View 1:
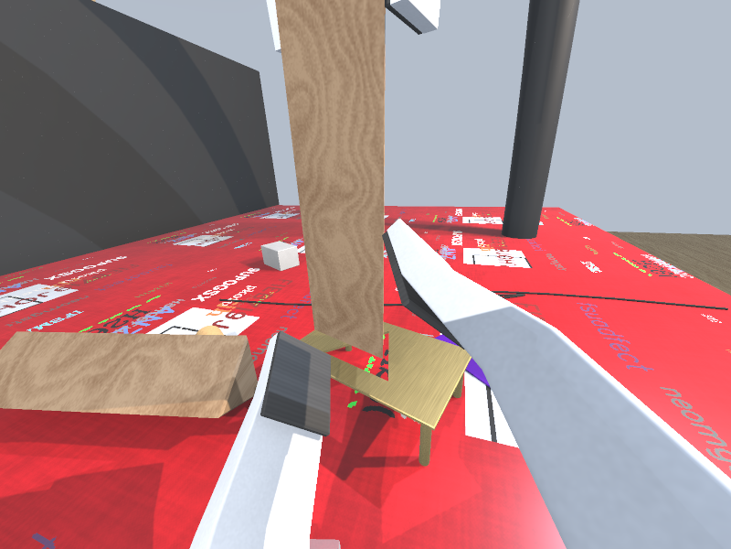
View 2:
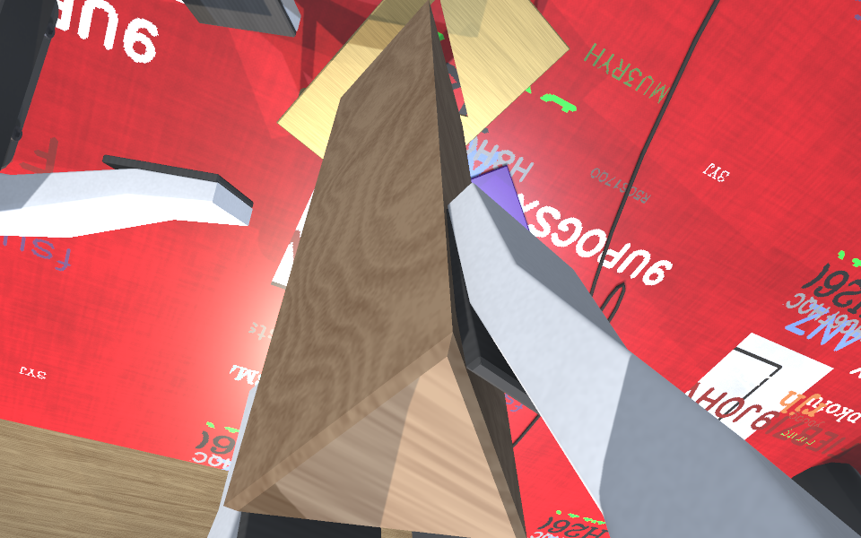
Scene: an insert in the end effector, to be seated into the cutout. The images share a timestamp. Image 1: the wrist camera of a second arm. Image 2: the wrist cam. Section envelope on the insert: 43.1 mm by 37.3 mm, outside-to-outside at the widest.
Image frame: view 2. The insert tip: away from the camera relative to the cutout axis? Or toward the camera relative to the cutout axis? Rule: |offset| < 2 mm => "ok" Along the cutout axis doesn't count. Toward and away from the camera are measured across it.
Toward
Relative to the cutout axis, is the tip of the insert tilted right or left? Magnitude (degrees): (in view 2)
Right, 3 degrees
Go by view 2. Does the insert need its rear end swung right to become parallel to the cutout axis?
Yes
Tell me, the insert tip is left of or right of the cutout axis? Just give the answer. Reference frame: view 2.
Left
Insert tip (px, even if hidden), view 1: (360, 332)
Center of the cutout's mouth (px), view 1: (366, 352)
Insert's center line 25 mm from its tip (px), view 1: (358, 291)
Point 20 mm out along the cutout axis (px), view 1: (364, 322)
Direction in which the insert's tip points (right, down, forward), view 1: [0.02, 0.91, 0.42]
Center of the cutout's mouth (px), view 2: (420, 70)
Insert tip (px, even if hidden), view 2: (410, 76)
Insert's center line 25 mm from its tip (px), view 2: (410, 103)
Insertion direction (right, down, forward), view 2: [-0.07, -0.59, 0.80]
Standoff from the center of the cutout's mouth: 16.8 mm
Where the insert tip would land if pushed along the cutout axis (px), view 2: (408, 60)
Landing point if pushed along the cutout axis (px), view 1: (361, 357)
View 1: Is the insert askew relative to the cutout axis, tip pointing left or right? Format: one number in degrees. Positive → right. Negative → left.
-1
